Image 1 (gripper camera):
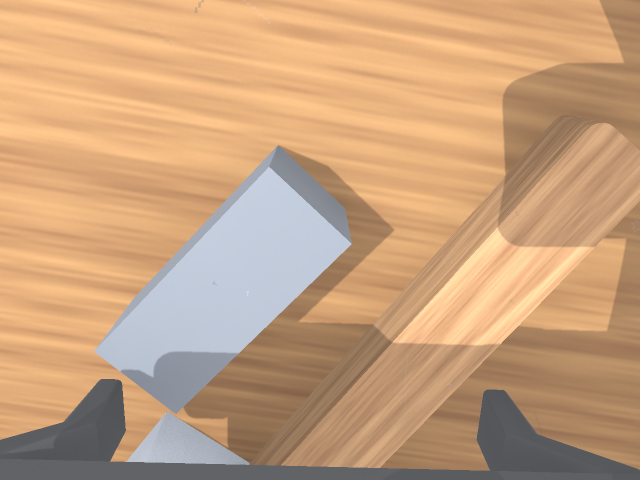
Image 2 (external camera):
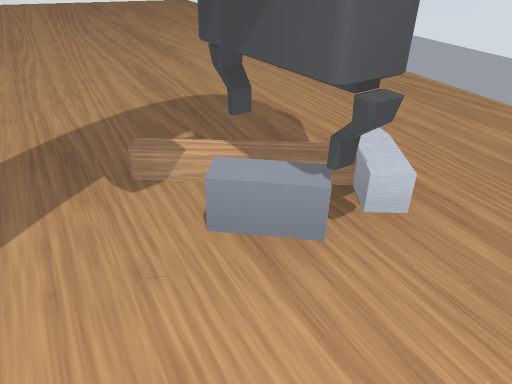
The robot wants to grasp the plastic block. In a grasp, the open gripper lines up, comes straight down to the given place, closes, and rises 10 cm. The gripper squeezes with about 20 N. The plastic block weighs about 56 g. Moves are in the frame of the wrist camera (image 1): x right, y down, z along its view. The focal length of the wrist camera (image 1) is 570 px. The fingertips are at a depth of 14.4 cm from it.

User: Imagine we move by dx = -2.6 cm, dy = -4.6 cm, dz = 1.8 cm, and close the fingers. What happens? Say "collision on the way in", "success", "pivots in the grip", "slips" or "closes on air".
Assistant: success

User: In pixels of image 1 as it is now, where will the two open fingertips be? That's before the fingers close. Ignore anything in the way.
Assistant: (55, 225) and (372, 235)

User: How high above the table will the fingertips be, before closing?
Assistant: 1.0 cm
